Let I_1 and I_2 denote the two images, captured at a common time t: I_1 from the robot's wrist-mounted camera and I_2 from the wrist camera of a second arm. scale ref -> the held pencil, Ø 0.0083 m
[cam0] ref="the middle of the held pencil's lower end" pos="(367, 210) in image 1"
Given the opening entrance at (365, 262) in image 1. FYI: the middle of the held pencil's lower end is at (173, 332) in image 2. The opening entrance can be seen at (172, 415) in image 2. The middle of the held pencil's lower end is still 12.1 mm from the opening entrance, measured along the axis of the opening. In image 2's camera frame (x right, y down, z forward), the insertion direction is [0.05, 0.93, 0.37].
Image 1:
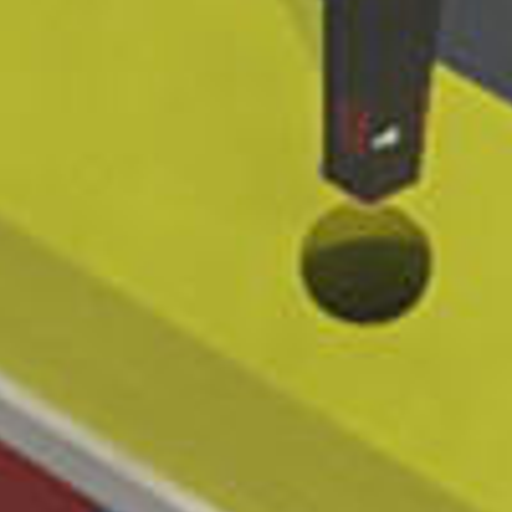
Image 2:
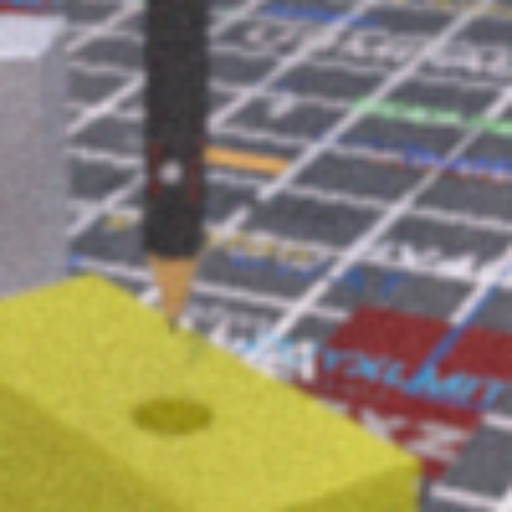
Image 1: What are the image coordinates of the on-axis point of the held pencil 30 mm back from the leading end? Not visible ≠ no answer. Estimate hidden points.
(378, 49)
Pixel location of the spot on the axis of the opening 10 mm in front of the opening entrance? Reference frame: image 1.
(368, 220)
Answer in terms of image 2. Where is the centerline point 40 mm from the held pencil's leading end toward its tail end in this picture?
(176, 38)
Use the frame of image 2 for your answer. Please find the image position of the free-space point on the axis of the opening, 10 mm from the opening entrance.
(173, 347)
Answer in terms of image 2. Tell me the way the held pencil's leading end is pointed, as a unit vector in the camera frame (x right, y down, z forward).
[0.05, 0.93, 0.37]
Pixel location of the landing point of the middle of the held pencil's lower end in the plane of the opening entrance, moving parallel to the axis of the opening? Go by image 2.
(172, 415)
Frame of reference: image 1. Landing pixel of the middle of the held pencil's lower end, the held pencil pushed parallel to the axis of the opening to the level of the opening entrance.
(364, 262)
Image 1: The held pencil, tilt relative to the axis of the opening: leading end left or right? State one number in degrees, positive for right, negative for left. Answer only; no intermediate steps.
0.1
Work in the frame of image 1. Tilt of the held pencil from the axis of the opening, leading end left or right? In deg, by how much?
right, 0.1°
